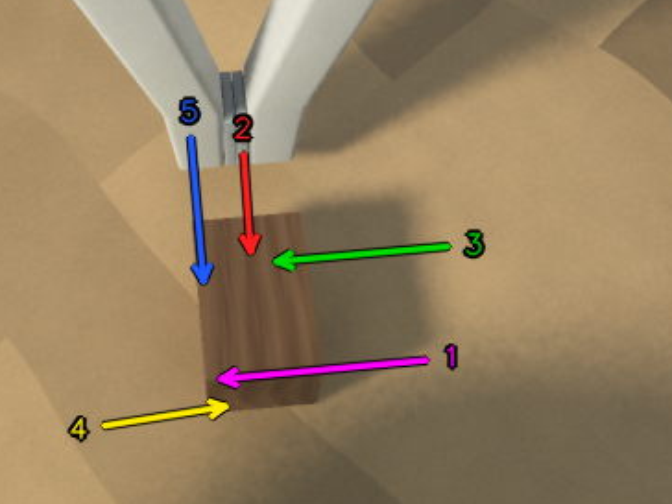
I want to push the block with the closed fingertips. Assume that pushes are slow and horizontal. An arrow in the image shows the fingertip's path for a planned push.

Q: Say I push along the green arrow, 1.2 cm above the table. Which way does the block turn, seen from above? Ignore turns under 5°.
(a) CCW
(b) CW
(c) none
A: a
